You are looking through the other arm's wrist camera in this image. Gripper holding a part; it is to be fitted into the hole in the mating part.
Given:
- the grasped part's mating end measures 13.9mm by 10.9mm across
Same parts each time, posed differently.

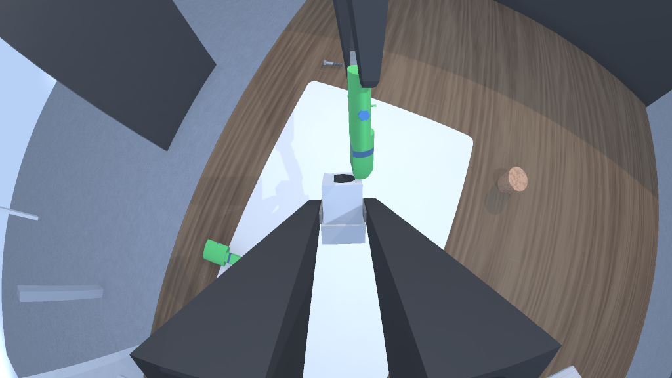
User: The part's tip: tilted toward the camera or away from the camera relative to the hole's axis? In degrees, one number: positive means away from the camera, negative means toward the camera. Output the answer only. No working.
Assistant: 15
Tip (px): x=359, y=173
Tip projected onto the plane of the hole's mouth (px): x=359, y=178
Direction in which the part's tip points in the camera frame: [0.05, 0.80, 0.59]

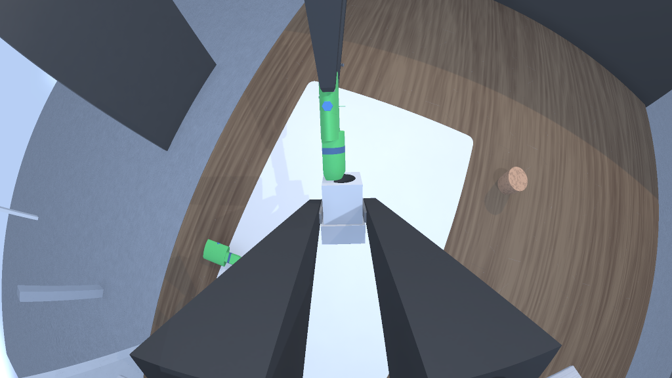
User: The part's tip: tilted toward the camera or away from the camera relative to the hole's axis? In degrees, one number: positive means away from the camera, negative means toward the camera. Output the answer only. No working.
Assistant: -3
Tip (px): x=332, y=177
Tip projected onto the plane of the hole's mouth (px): x=332, y=179
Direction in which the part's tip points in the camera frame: [0.03, 0.95, 0.31]

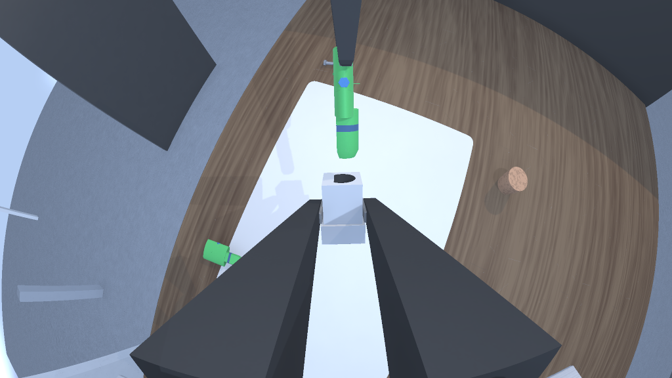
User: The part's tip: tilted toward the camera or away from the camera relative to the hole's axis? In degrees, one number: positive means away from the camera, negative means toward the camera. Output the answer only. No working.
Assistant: 0
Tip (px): x=345, y=156
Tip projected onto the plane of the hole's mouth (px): x=345, y=178
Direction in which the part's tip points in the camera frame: [0.03, 0.93, 0.38]

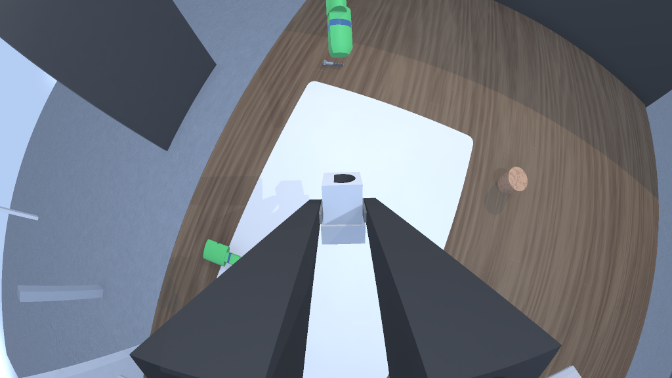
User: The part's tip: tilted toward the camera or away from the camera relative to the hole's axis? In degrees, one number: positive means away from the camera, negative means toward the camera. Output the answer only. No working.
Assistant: -6
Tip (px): x=338, y=55
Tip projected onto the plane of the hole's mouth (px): x=342, y=178
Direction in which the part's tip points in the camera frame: [0.04, 0.96, 0.27]

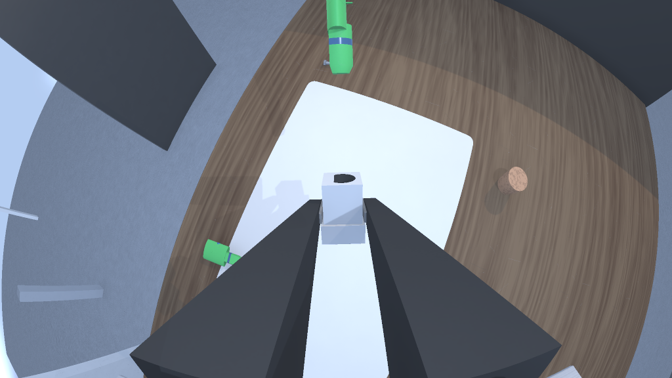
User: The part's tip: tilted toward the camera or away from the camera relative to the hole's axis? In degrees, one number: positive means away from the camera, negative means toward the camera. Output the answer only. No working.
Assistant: 0
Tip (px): x=338, y=73
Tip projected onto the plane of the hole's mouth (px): x=341, y=178
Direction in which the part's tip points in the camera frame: [0.03, 0.93, 0.37]

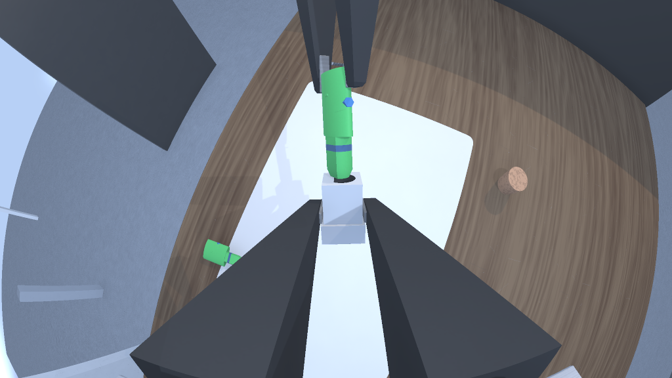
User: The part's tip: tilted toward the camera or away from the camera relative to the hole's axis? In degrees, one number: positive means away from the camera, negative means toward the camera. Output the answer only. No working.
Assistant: -7
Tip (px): x=339, y=176
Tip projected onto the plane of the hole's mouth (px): x=339, y=179
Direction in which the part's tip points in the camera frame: [0.04, 0.97, 0.26]

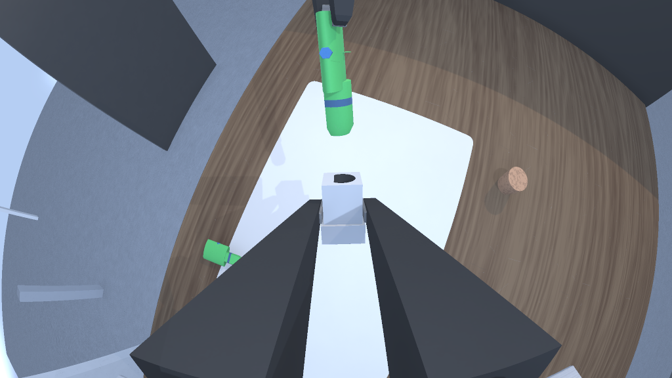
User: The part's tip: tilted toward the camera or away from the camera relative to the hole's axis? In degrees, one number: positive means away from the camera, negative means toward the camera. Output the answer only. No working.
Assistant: 9
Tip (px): x=338, y=132
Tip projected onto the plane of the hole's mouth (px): x=340, y=184
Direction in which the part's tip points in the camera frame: [0.08, 0.86, 0.51]

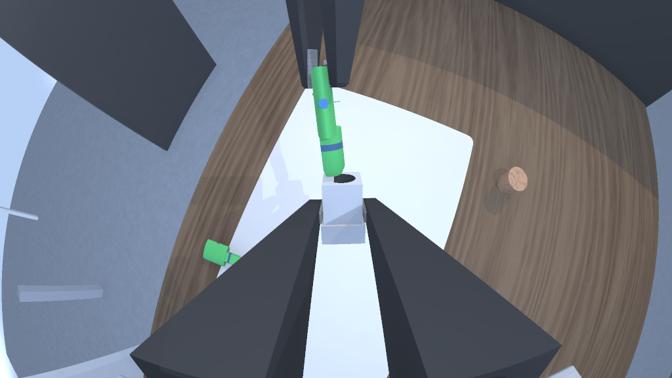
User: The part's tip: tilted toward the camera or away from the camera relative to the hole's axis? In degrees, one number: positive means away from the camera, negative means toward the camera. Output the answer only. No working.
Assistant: 0
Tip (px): x=332, y=173
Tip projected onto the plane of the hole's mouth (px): x=332, y=178
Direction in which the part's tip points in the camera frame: [0.10, 0.92, 0.37]
